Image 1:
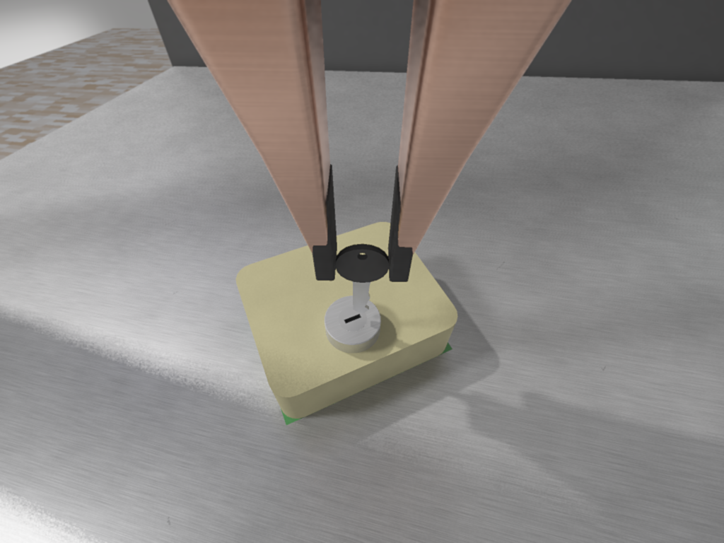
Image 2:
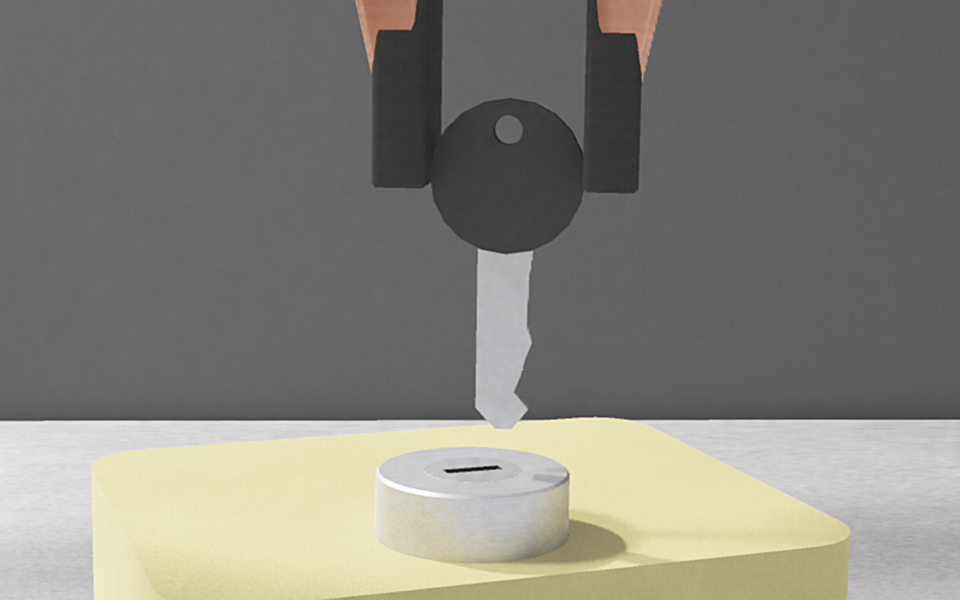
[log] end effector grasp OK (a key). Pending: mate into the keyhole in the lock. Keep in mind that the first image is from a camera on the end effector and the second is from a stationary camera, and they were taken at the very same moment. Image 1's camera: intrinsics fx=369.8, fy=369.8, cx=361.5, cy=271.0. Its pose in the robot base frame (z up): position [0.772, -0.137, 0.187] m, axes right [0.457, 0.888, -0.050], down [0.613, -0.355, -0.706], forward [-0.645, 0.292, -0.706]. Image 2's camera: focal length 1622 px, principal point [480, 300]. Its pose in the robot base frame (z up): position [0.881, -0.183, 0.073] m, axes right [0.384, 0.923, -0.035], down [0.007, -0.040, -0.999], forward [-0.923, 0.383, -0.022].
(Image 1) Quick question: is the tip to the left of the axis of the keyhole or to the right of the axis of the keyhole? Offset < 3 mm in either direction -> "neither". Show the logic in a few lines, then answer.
Tip at [361, 311], keyhole at [352, 318]
Gap along the axis ≈ 6.1 mm
Pushed straight in, it lands at [361, 317]
Its miss has a component of 8.7 px to the right
Scale that way ≈ 2.06 px/mm
Offset = 8.7 / 2.06 = 4.2 mm
=> Right

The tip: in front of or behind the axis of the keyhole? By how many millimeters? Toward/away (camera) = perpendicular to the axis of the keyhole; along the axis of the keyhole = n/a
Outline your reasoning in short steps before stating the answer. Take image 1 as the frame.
Image 1: tip at [361, 311], keyhole at [352, 318]
Image 2: tip at [503, 427], keyhole at [473, 469]
Let g be the gap along the axis, d the offset away from image 1's camera, and s the offset to the right in image 1
s ≈ 4.2 mm
In image 1 it looks 3.4 mm out along the axis: 0.51 g + 0.86 d - 0.02 s = 3.4
In image 2 it looks 5.9 mm out along the axis: 0.97 g + 0.26 d - 0.02 s = 5.9
Solving: g = 6.0 mm, d = 0.5 mm
=> Behind, 0.5 mm

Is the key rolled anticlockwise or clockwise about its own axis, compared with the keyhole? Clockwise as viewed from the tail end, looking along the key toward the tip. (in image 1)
Clockwise
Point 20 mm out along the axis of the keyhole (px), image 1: [352, 295]
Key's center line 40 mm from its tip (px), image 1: [362, 257]
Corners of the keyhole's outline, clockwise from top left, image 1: [343, 319], [359, 313], [361, 317], [345, 323]
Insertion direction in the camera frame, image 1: [-0.01, 0.61, 0.79]
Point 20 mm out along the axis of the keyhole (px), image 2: [475, 330]
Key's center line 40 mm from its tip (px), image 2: [508, 143]
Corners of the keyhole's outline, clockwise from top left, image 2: [442, 469], [497, 465], [503, 469], [447, 474]
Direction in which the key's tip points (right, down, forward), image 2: [-0.01, 0.99, 0.15]
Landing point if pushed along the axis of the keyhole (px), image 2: [502, 469]

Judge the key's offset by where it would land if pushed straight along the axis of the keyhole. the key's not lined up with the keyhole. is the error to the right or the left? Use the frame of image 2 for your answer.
to the right

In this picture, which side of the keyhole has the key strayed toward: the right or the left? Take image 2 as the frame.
It has strayed toward the right.
